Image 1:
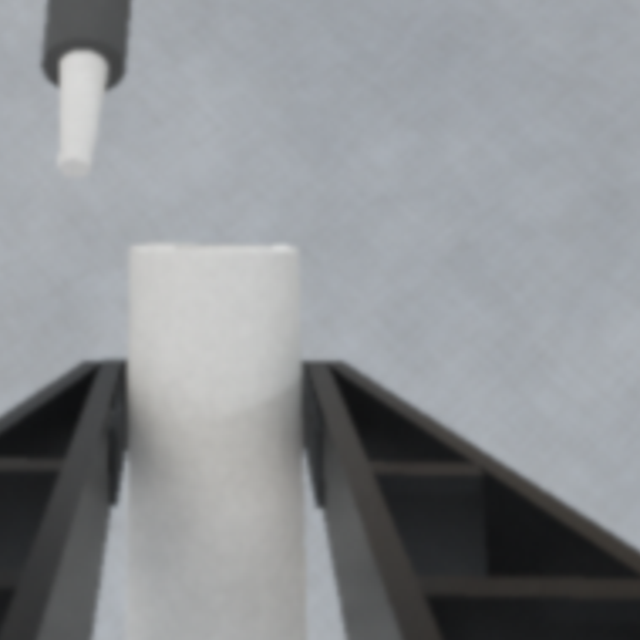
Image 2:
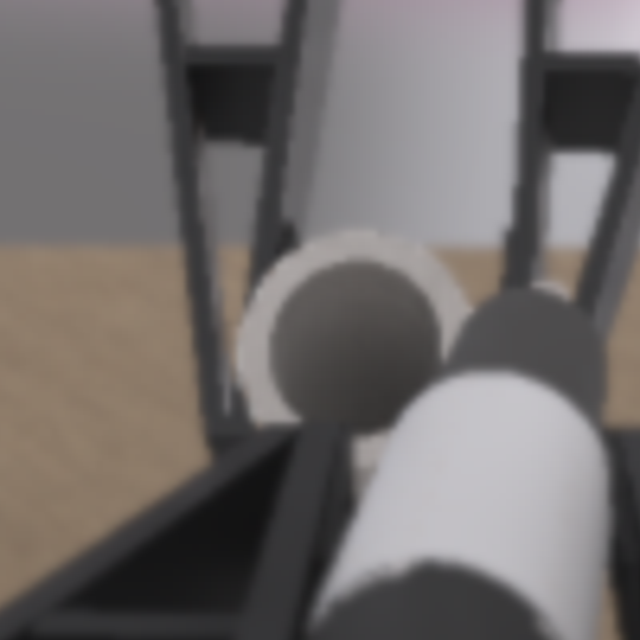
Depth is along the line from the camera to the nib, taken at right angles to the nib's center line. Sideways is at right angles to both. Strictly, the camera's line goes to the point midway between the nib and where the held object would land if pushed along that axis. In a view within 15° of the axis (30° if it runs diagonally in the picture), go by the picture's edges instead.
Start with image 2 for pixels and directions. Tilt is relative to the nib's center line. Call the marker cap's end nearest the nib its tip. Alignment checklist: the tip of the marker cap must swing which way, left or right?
right
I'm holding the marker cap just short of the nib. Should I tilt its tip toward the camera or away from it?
Away from the camera.
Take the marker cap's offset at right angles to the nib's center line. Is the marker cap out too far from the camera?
Yes
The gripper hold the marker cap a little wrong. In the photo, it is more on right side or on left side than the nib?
Left side
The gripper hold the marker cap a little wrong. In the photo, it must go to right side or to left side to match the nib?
Right side
